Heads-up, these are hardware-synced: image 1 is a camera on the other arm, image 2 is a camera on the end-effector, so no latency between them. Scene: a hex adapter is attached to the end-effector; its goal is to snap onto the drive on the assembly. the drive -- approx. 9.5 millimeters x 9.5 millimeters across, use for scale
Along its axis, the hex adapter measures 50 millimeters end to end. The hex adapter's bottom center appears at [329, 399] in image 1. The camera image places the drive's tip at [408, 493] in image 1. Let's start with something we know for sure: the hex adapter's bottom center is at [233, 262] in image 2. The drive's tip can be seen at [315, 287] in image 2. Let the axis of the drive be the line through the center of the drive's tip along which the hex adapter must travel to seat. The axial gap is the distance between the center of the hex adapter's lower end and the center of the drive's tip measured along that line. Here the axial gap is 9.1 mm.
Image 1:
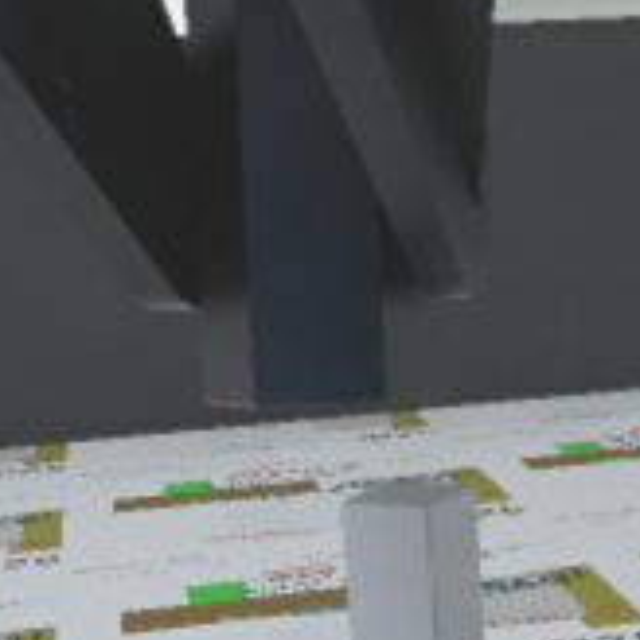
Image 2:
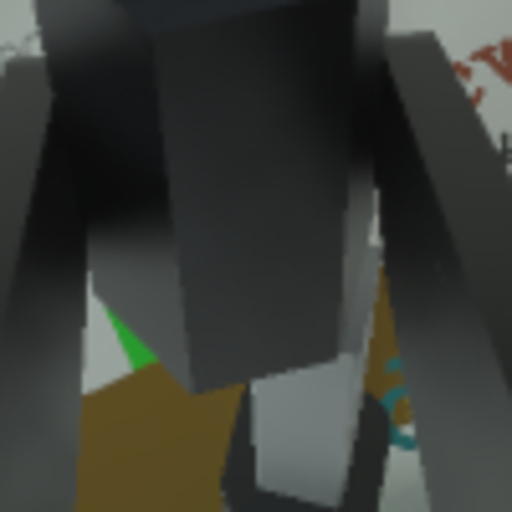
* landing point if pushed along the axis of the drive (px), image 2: [236, 299]

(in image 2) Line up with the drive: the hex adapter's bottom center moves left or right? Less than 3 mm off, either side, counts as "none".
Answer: right

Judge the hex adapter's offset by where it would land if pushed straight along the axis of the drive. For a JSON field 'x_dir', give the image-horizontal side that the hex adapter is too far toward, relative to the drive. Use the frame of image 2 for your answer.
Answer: left
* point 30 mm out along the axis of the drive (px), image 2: [323, 143]
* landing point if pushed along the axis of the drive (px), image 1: [336, 496]
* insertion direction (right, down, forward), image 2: [0.06, 0.54, 0.84]
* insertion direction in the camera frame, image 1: [0.05, 0.98, 0.21]
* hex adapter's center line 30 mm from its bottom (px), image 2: [221, 58]

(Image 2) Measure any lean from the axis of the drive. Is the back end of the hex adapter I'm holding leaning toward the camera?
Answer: No.

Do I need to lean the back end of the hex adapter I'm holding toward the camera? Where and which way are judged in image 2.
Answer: Yes.
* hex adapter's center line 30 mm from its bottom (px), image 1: [314, 66]
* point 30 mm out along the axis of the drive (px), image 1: [386, 164]

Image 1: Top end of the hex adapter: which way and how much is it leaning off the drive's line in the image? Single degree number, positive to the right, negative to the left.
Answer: 2°

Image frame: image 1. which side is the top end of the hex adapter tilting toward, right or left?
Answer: right
